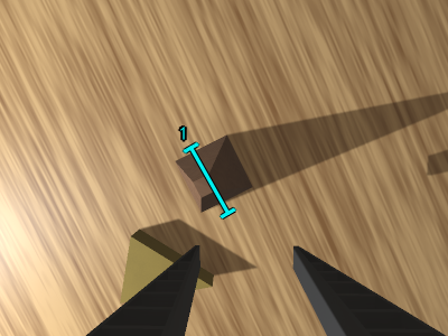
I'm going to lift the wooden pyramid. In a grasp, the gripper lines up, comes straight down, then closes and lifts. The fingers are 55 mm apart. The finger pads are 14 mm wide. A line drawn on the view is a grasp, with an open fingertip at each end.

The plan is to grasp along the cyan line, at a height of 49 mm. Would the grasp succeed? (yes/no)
yes
